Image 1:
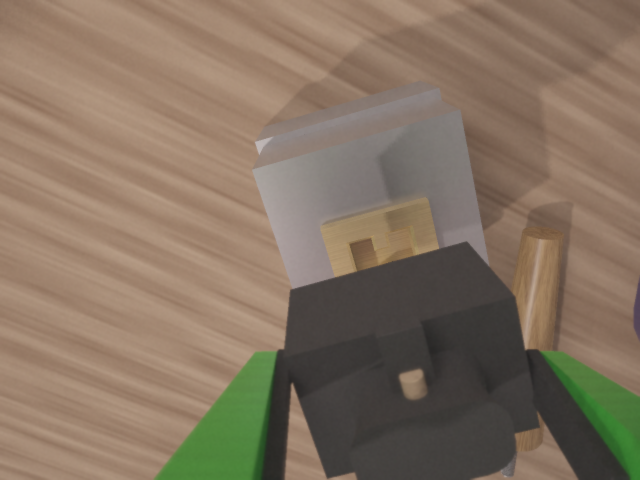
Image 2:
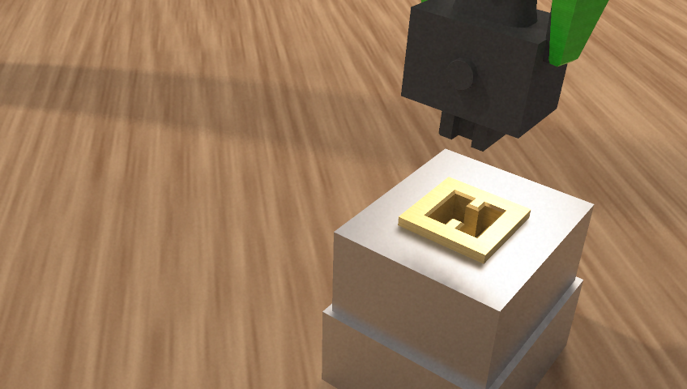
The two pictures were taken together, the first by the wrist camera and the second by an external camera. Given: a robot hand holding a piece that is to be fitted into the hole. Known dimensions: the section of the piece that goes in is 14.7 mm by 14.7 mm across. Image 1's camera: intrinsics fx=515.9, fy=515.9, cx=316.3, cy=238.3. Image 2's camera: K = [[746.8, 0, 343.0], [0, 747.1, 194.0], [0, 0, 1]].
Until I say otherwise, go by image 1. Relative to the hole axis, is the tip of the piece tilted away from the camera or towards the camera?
Away
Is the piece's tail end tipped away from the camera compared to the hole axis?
No
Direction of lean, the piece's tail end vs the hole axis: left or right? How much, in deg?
1° right
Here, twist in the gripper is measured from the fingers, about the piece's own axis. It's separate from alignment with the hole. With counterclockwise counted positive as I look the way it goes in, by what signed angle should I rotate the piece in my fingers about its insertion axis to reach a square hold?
-16°
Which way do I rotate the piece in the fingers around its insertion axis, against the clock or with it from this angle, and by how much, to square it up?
With the clock, 16°
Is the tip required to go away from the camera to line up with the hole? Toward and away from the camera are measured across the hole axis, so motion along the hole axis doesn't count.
Yes
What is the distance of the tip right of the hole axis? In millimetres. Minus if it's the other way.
-2.7
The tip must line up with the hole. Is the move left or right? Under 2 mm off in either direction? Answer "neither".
Right
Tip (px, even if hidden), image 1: [385, 297]
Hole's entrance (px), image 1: [386, 264]
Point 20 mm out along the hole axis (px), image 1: [397, 298]
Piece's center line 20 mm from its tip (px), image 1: [399, 342]
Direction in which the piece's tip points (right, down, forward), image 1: [-0.01, -0.32, 0.95]
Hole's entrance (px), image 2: [465, 212]
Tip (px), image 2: [473, 135]
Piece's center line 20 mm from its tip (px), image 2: [484, 70]
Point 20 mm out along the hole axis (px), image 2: [473, 155]
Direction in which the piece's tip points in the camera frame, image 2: [-0.06, 0.84, 0.53]
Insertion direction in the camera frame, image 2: [-0.02, 0.83, 0.55]
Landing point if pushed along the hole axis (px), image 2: [463, 204]
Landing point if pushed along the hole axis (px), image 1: [374, 255]
